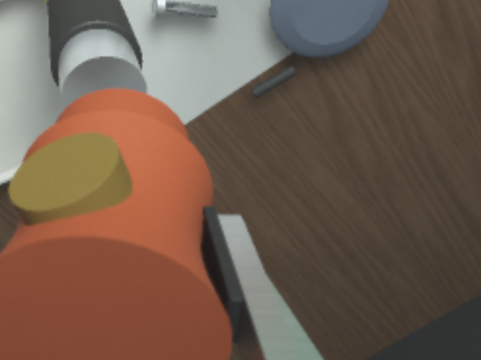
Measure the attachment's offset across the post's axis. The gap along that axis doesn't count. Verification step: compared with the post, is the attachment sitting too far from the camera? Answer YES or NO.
NO

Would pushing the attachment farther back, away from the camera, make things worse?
No

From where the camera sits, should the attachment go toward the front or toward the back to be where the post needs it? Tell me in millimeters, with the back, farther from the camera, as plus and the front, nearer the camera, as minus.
+3.4 mm

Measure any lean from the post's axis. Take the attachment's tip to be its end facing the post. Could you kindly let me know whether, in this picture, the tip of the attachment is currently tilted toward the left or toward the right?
The tip is tilted toward the right.

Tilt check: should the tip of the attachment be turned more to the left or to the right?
left
